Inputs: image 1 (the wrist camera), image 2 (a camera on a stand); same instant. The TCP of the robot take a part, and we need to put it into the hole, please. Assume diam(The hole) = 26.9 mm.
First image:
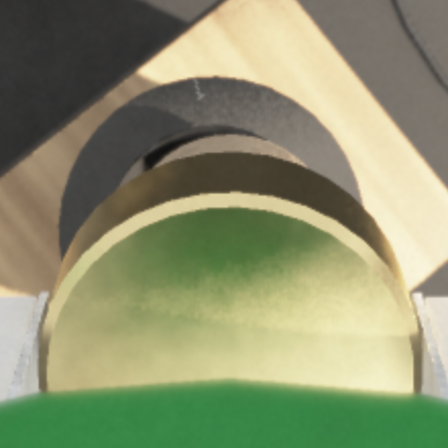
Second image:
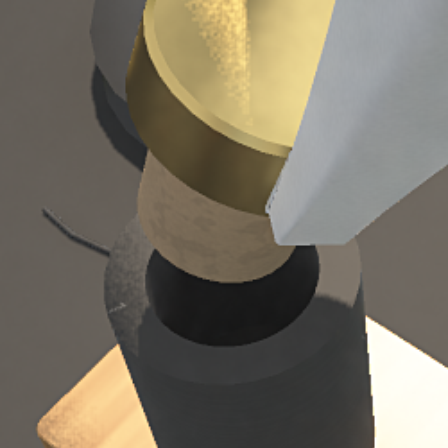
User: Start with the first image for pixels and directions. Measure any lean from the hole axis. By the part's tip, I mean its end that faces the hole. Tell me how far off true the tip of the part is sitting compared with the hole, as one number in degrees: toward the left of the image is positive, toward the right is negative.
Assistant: -4°
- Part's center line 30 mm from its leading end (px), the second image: x=274, y=80
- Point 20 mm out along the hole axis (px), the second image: x=215, y=193
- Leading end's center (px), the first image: x=230, y=231
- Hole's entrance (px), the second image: x=232, y=272
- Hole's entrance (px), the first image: x=213, y=229
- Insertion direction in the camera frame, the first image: [-0.09, 0.09, 0.99]
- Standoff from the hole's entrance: 13.9 mm
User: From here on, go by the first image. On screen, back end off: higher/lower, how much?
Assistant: Lower, 21°
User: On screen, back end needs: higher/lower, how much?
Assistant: Higher, 21°
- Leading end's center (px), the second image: x=219, y=212
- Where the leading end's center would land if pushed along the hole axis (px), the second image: x=231, y=266
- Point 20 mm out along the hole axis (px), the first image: x=225, y=231
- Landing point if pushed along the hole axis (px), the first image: x=222, y=229
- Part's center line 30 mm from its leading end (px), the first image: x=230, y=342
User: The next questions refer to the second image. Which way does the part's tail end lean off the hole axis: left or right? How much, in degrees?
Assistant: Right, 20 degrees
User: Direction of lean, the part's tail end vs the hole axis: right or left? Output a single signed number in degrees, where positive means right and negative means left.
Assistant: 20
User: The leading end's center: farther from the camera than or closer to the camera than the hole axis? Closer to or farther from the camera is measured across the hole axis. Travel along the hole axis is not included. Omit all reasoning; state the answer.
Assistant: Farther
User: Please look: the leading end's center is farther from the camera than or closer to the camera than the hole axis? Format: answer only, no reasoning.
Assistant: Farther
